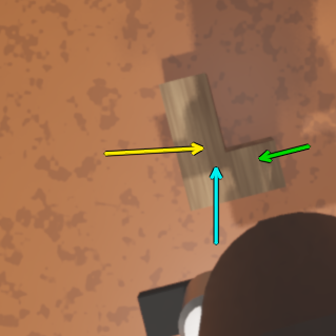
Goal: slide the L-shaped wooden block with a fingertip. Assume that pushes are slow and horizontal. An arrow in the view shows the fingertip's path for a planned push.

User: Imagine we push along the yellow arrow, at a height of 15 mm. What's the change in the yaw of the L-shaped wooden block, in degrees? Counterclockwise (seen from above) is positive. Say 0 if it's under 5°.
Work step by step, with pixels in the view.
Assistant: The push goes from (105, 153) to (201, 148).
In the view, it goes mostly right.
The center of mass is at (214, 147).
The push's line passes through the center of mass.
Pushing right, through the center of mass, slides it with almost no turn.
Answer: 0
